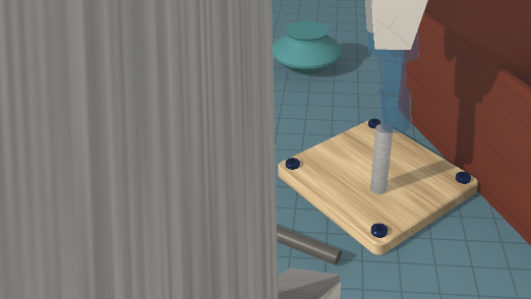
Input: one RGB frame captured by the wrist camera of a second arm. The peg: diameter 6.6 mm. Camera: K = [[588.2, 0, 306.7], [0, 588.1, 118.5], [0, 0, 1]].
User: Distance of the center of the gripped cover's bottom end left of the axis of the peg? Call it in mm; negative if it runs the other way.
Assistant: -4.3

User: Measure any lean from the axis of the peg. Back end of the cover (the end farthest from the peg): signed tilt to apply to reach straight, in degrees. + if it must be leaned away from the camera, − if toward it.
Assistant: -6°

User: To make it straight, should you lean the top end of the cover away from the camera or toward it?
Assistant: toward

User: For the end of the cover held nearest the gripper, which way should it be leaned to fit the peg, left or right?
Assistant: right
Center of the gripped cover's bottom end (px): (396,126)
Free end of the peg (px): (384,128)
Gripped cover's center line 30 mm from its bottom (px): (392,52)
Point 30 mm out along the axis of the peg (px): (391,58)
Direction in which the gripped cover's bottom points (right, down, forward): [0.10, 0.90, 0.43]
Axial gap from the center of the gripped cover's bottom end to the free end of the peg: 1.1 mm
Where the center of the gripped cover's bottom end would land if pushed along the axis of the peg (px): (395,128)
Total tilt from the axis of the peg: 10 degrees
